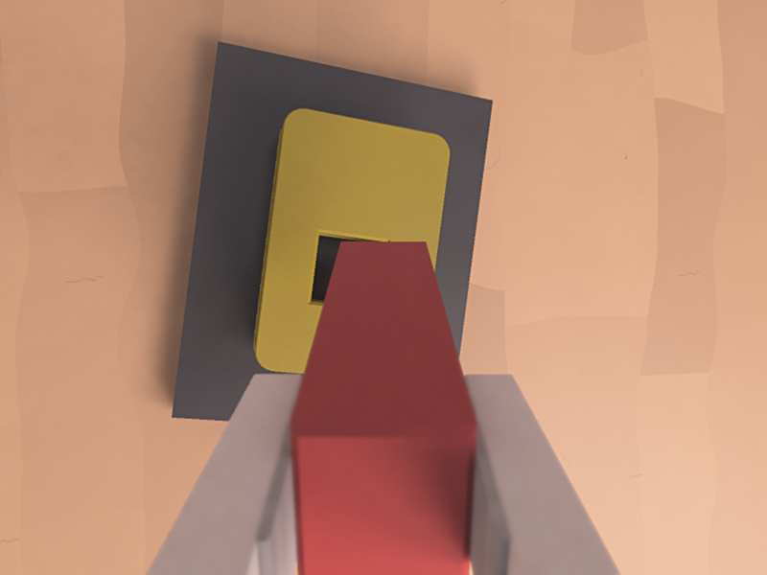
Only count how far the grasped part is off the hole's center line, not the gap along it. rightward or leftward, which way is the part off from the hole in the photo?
rightward
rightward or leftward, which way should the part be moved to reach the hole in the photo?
leftward
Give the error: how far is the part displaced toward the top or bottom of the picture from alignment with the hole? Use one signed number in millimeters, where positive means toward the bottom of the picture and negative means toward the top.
+2.1 mm
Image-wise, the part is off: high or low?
Low
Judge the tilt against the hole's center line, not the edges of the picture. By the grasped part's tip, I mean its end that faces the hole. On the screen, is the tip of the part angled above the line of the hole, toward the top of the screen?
Yes
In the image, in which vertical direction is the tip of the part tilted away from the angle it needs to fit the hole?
Up
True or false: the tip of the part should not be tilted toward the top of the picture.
True
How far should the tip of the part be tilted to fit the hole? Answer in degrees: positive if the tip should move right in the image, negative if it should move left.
-14°
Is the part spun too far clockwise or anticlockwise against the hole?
anticlockwise
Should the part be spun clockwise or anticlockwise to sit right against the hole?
clockwise
